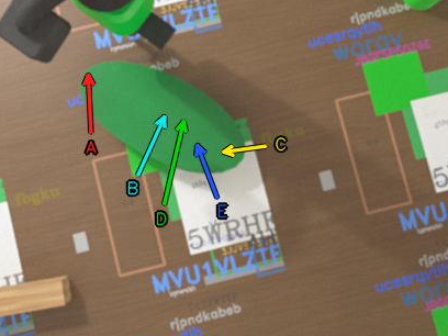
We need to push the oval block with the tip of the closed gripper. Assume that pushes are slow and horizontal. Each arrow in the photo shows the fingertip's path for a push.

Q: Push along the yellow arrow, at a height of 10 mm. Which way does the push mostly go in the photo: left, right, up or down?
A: left

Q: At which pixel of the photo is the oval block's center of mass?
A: [163, 118]

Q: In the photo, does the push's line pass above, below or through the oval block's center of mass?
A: Below it

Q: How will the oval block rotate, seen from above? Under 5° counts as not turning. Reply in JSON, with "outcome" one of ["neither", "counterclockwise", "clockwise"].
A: {"outcome": "clockwise"}
